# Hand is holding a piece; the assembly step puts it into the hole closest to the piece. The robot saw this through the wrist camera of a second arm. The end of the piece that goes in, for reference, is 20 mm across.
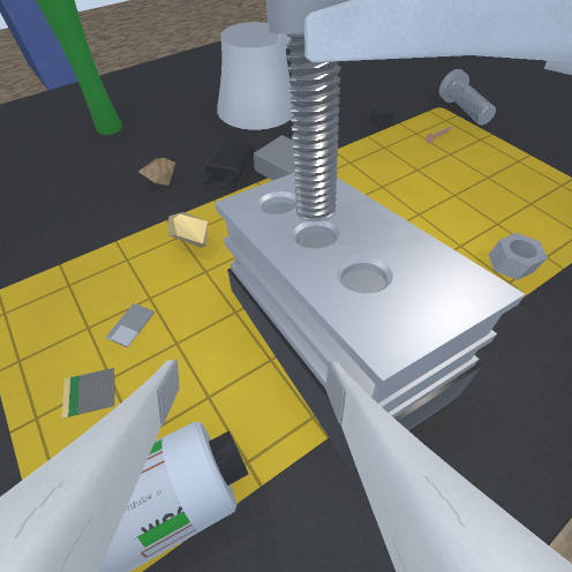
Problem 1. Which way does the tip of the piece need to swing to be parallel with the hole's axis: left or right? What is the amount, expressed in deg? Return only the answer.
1 deg left

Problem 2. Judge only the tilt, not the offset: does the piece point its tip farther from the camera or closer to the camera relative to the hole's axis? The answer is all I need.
closer

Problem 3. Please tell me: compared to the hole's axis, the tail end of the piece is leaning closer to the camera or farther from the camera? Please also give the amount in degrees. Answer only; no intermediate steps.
3 deg farther
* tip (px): [316, 212]
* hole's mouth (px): [315, 233]
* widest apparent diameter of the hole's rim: 40 px
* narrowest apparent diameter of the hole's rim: 24 px
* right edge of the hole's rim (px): [335, 233]
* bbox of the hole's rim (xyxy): [295, 222, 335, 246]
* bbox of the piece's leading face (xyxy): [297, 203, 334, 221]
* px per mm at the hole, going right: 1.9
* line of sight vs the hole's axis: 56 deg
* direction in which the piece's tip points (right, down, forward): [0.10, 0.65, 0.75]
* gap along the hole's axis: 12.4 mm
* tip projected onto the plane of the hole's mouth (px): [315, 233]
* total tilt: 3 deg
